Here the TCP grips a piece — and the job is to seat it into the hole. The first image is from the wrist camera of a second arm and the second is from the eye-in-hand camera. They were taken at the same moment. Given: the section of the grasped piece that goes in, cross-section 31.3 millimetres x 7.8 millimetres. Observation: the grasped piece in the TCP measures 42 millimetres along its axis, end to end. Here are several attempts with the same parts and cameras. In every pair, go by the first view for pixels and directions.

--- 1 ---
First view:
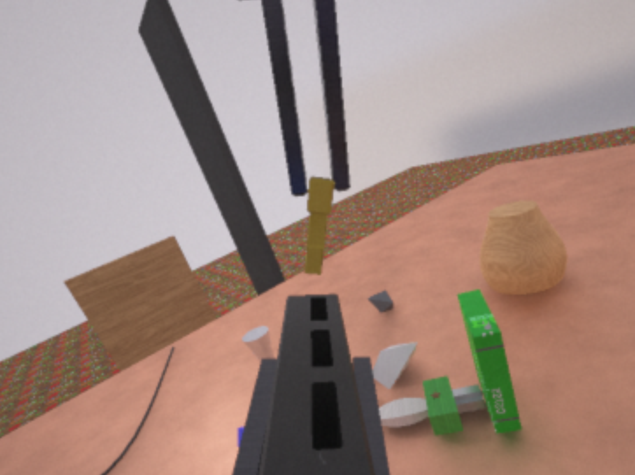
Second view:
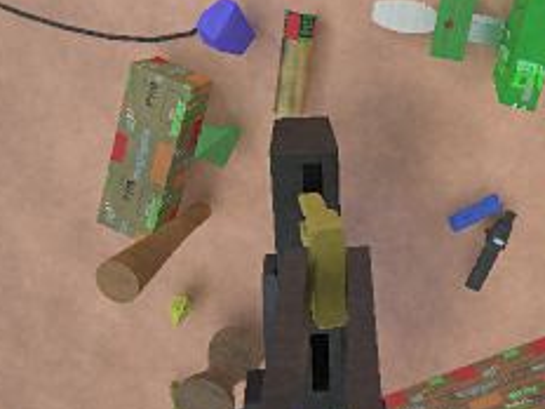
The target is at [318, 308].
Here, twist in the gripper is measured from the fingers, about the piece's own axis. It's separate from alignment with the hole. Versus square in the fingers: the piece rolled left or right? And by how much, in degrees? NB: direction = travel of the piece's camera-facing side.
0°
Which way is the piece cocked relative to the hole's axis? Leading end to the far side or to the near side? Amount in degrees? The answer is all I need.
2° to the near side
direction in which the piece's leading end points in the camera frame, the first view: [-0.11, 0.96, 0.27]

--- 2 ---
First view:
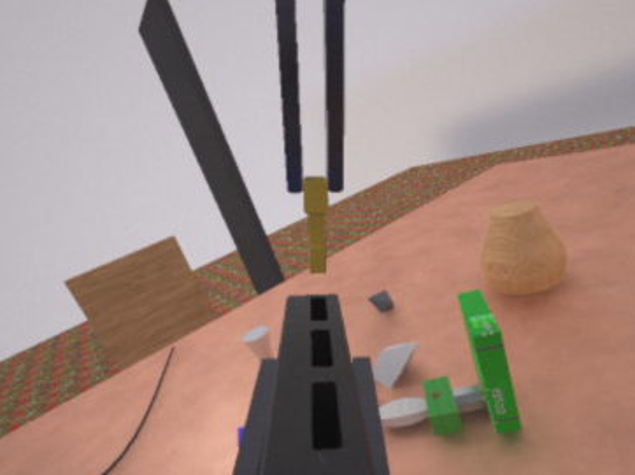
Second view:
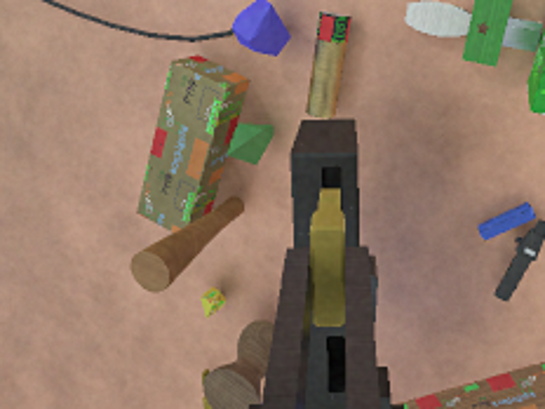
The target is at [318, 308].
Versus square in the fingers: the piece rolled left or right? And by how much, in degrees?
0°
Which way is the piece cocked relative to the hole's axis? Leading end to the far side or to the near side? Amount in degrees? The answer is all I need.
0°
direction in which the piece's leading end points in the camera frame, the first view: [0.02, 0.95, 0.31]

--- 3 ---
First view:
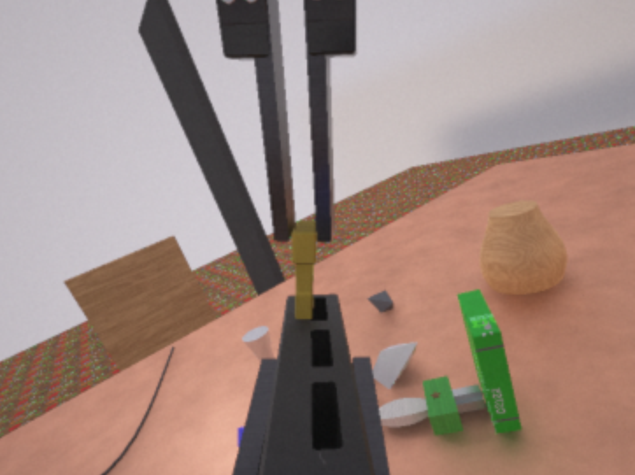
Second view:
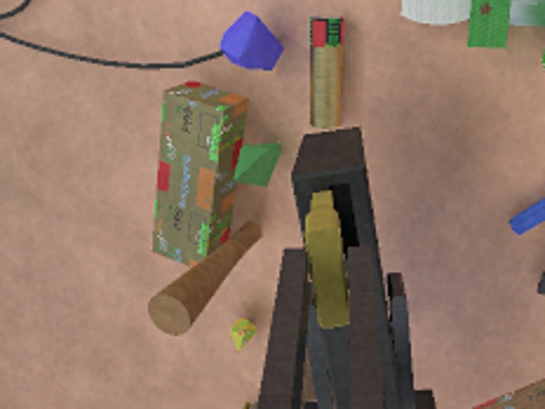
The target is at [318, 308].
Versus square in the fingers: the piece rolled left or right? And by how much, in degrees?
6° right
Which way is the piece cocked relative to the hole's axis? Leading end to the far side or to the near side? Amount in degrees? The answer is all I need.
1° to the near side
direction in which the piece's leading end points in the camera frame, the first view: [-0.03, 0.96, 0.29]

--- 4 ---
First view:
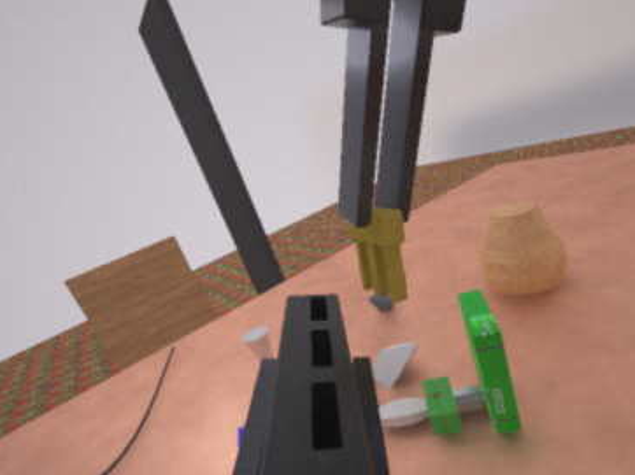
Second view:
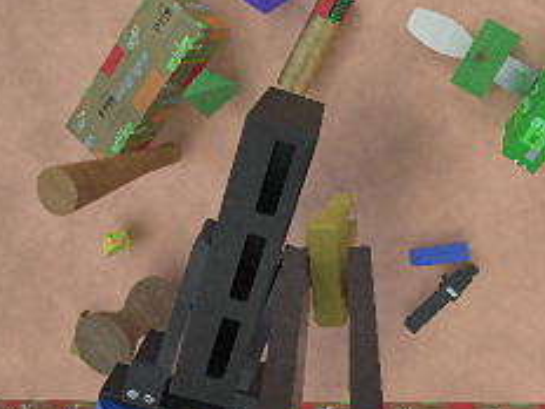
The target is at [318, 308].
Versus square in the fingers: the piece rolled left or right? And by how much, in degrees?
4° right
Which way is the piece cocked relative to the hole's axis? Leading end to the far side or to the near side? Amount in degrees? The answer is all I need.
2° to the far side
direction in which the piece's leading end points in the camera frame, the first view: [0.19, 0.93, 0.32]

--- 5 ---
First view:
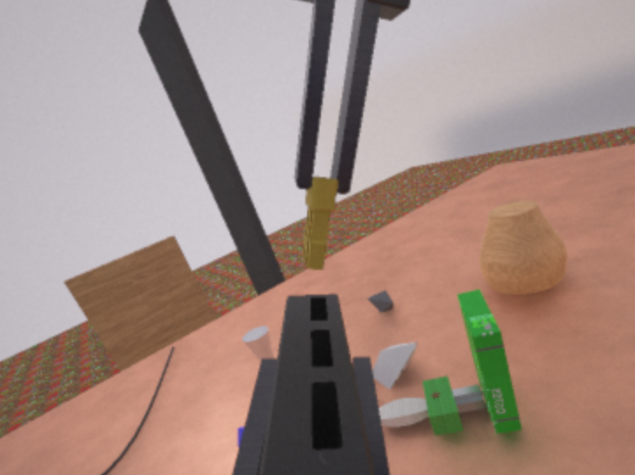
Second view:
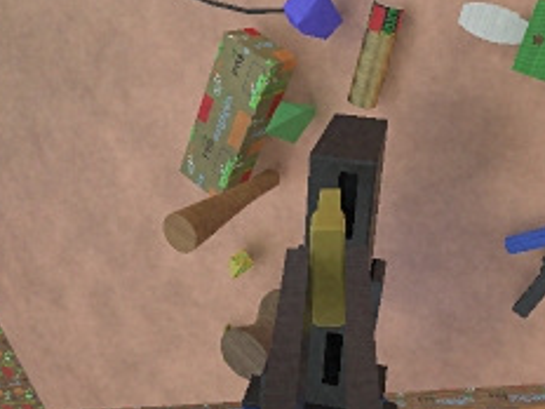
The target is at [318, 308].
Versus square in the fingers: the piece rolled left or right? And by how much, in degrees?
0°
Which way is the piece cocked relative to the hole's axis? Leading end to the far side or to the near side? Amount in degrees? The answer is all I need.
4° to the near side
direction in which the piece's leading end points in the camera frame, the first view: [-0.13, 0.97, 0.23]

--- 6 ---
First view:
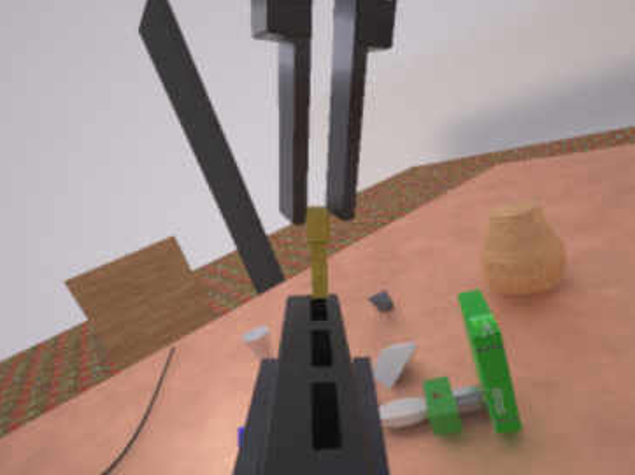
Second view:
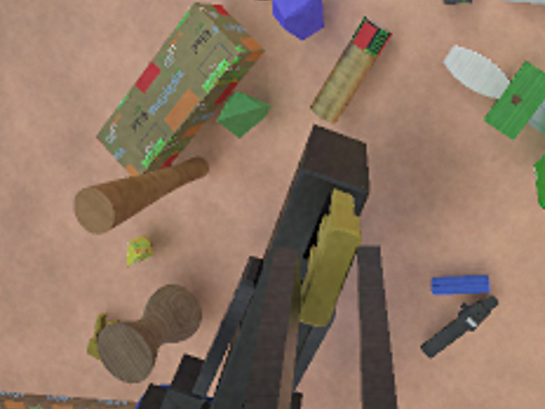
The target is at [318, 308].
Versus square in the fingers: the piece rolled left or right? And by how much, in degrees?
21° left
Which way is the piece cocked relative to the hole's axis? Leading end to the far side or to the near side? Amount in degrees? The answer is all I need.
3° to the near side
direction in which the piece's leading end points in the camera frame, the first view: [0.02, 0.96, 0.26]
